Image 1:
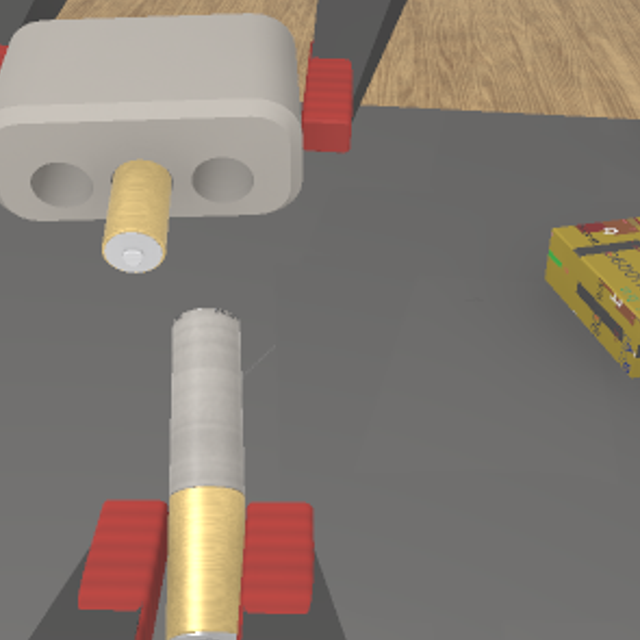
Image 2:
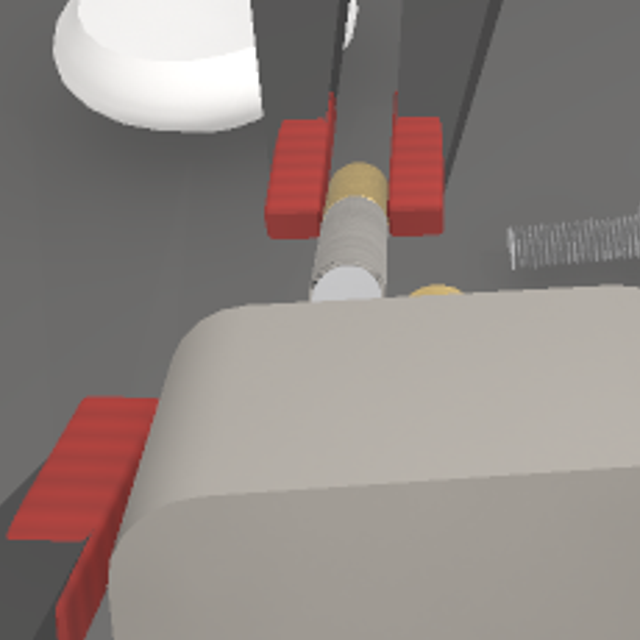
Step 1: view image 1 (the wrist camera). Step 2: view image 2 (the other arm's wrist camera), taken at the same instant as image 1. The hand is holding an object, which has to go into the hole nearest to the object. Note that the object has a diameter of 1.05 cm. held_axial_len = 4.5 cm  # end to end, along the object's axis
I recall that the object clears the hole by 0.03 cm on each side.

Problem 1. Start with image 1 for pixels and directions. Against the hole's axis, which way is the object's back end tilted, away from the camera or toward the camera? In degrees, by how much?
away, 11°
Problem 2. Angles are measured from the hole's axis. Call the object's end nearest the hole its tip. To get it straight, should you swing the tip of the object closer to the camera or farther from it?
farther
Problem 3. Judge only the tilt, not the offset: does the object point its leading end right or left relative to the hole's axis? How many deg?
left, 2°
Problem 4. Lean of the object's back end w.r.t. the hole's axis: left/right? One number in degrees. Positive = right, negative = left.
2
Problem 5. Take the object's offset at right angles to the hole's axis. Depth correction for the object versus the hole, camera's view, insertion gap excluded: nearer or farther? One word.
nearer
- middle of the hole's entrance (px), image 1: [222, 180]
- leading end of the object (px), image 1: [206, 322]
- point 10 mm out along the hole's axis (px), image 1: [221, 221]
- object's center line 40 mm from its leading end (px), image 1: [207, 606]
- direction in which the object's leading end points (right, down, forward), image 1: [-0.03, -0.76, 0.65]
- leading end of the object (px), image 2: [347, 299]
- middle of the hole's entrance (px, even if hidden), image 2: [310, 420]
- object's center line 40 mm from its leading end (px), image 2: [357, 199]
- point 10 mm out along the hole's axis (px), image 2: [317, 361]
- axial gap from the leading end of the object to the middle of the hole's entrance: 28 mm
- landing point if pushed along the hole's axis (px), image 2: [332, 449]
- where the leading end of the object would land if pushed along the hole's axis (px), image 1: [211, 197]
